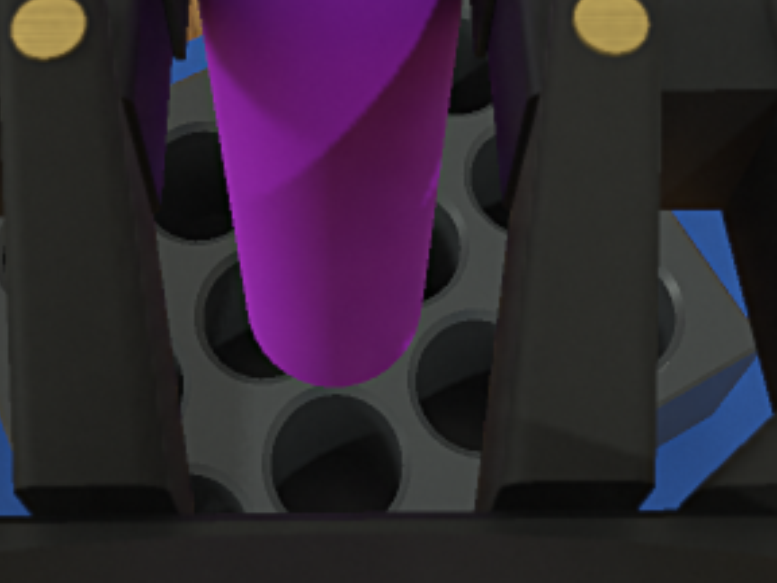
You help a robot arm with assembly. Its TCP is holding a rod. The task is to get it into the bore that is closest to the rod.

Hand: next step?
It's lined up and straight, so slide it straight in.
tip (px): (334, 296)
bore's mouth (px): (336, 460)
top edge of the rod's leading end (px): (334, 213)
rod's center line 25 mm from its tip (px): (333, 221)
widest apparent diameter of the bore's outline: 142 px
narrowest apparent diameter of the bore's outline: 132 px
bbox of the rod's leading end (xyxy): [247, 213, 421, 386]

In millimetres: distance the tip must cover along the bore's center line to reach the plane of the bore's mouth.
Hard to tell from nearly end-on: probably 62 to 90 mm. A side view would settle it.
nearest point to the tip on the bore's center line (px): (335, 294)
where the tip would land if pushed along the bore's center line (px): (335, 462)
